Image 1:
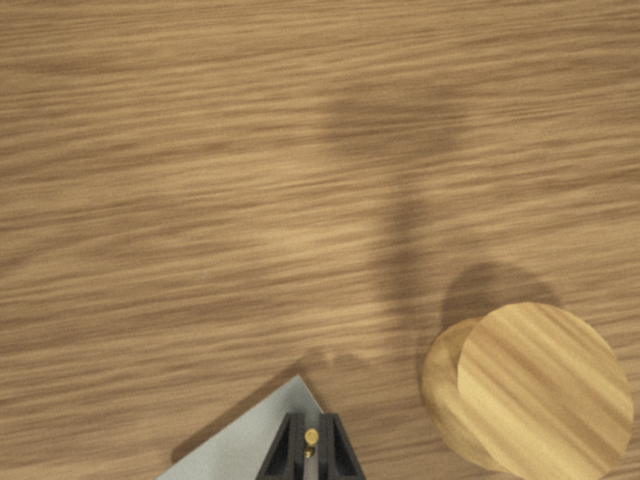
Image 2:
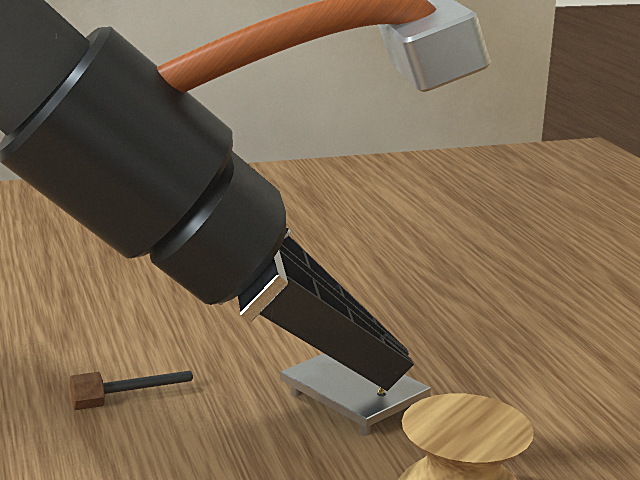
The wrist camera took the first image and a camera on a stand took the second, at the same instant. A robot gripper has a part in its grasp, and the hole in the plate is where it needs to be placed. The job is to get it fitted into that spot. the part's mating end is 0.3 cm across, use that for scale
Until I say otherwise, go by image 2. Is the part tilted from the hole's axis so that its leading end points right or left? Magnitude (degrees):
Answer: Unclear from this view: probably between 37 degrees left and 4 degrees right. A closer look or another angle would help.
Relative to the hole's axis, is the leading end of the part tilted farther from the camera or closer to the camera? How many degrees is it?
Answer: Can't tell exactly from this view: somewhere between 8 degrees closer and 33 degrees farther. I'd look again from closer, or from another side.
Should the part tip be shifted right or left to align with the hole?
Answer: Right
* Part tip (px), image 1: [307, 452]
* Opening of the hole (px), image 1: [308, 450]
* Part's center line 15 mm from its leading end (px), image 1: [310, 440]
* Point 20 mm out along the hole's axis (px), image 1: [308, 458]
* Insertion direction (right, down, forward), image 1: [-0.02, 0.36, 0.93]
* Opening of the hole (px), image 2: [381, 394]
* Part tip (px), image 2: [380, 392]
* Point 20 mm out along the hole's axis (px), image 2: [383, 355]
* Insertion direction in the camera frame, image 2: [-0.03, 0.93, 0.37]
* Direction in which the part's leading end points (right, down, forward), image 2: [-0.36, 0.86, 0.37]
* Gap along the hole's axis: 0.6 mm
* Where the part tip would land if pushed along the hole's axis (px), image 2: [380, 393]
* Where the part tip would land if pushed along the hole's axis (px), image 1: [307, 452]
